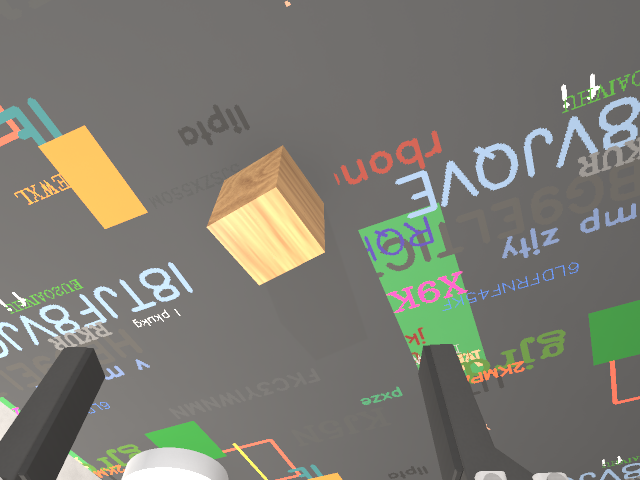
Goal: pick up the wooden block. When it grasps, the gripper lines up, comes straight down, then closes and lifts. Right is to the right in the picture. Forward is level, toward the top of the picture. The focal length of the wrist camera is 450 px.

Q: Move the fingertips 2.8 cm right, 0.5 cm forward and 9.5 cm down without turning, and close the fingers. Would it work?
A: No
